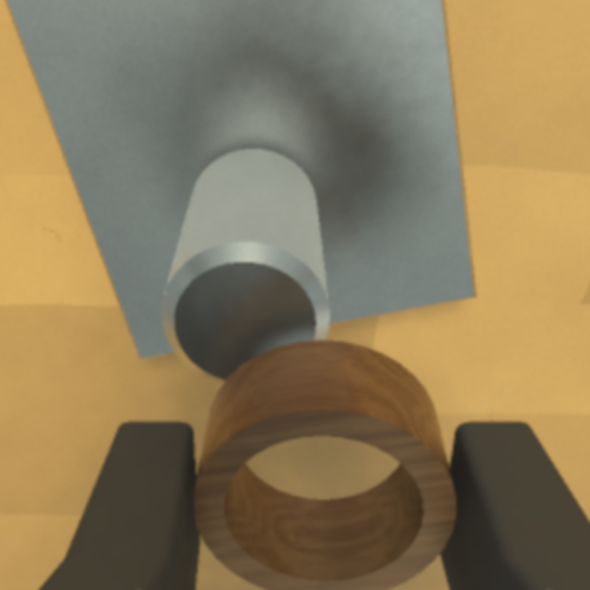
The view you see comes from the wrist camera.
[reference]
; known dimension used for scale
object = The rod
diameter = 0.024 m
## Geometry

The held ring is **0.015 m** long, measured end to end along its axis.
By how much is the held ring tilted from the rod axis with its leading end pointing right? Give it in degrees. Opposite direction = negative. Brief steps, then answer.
Leading end at [321, 435]
10 mm back along its center line: [322, 484]
If it were straight, that would be at [325, 484]
The difference has a component of 3.1 px left
At about 7.46 px/mm, that's 3.1 / 7.46 = 0.4 mm
Its back end leans asin(0.4 / 10) = 2° that way, so its leading end points right
Answer: 2
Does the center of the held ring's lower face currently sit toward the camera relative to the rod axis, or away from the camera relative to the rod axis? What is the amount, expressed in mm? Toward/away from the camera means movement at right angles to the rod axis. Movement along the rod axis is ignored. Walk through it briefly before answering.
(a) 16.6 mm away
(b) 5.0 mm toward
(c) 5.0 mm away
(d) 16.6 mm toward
Leading end at [321, 435], rod at [245, 325]
Gap along the axis ≈ 3.9 mm
Pushed straight on, it lands at [320, 418]
Its miss has a component of 93.7 px away from the camera
Scale that way ≈ 5.63 px/mm
Offset = 93.7 / 5.63 = 16.6 mm
Answer: a
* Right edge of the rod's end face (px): [316, 324]
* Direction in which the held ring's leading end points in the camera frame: [0.06, -0.48, 0.87]
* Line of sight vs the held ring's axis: 40°
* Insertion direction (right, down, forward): [0.01, -0.48, 0.88]
